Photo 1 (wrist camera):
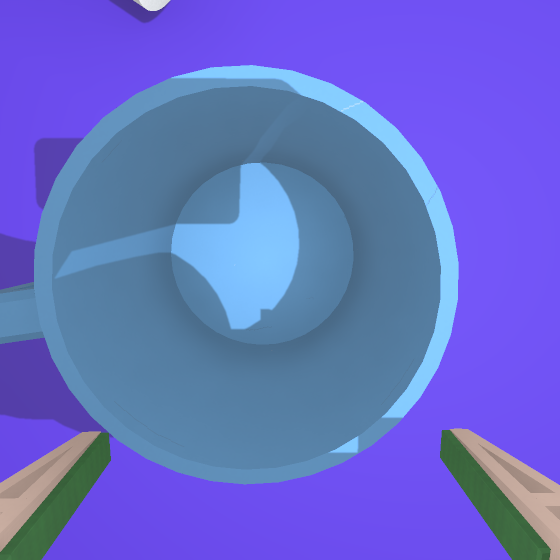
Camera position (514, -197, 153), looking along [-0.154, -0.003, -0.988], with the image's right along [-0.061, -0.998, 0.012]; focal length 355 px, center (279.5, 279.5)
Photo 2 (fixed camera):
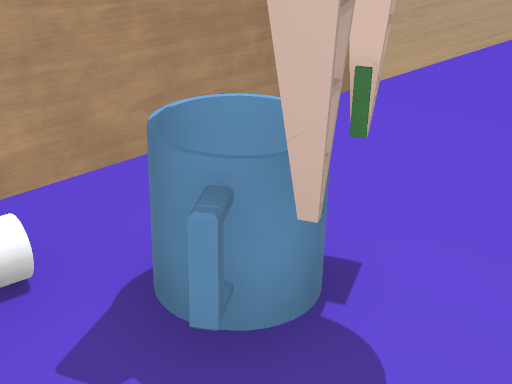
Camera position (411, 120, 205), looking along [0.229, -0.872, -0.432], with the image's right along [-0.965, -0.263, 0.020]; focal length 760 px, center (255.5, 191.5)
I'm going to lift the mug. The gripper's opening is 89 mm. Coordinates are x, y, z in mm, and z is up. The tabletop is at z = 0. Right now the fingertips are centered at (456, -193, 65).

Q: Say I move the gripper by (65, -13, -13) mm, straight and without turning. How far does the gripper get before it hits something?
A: About 22 mm
